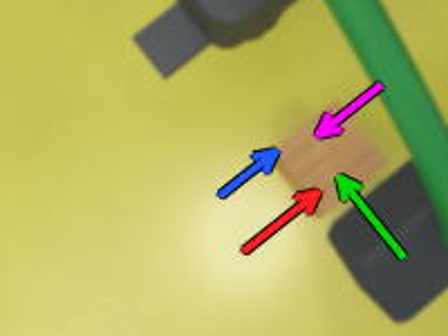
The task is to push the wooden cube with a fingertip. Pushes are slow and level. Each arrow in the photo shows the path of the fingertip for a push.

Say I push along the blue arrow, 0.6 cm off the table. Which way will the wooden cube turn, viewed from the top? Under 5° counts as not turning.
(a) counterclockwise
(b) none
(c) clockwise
c
